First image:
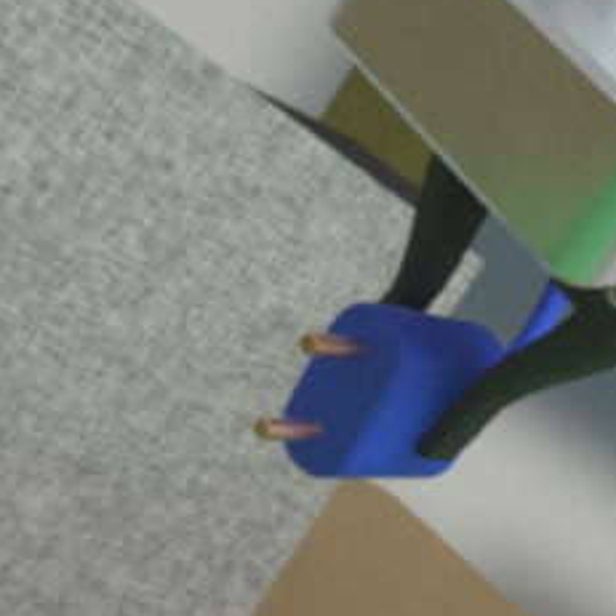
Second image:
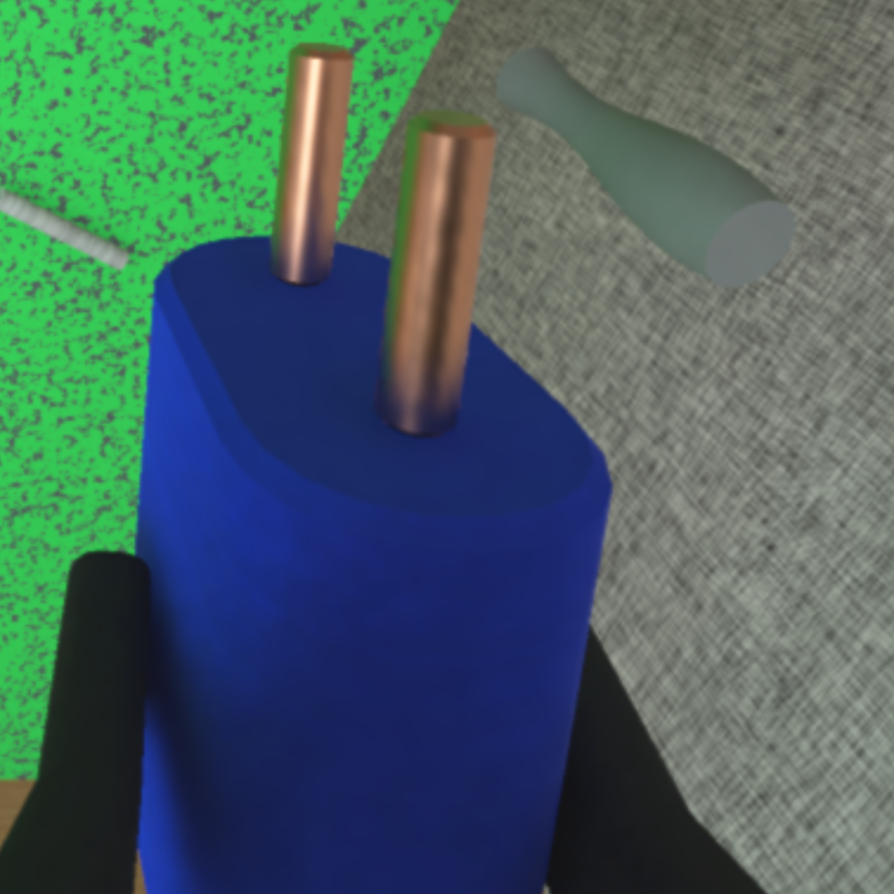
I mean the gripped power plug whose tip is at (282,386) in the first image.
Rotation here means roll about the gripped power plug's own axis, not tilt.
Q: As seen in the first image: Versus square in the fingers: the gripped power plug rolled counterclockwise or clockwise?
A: Counterclockwise

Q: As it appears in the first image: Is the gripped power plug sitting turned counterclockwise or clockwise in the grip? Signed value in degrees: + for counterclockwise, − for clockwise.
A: +12

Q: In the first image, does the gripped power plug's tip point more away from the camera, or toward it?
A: Toward

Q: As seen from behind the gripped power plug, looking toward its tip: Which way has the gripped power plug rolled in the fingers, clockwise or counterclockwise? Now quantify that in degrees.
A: 12 deg clockwise

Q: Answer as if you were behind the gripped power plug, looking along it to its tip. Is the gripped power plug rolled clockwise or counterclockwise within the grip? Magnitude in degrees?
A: 12 deg clockwise
